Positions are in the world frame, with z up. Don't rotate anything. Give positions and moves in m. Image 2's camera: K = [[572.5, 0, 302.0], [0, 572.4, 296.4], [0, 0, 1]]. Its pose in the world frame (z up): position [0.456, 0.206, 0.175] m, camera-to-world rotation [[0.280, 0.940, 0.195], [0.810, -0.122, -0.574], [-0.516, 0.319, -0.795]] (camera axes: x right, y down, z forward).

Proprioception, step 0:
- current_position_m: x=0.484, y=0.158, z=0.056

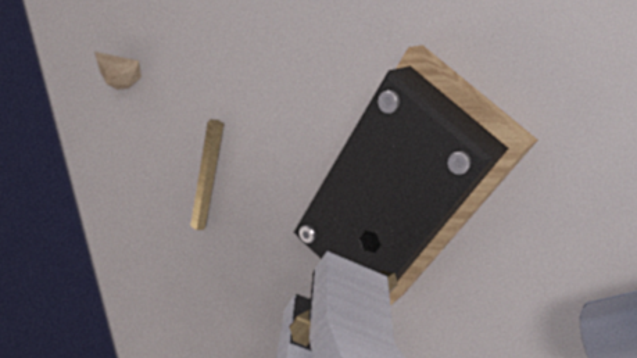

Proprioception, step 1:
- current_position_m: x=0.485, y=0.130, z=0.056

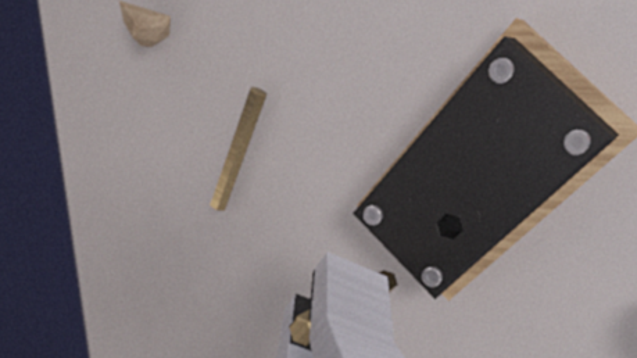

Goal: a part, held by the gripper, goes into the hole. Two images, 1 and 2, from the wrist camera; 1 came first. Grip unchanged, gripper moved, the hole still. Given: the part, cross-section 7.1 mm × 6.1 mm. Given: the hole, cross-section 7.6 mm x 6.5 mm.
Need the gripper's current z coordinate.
0.056 m
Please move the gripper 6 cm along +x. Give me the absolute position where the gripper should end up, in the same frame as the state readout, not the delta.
x=0.545, y=0.130, z=0.056
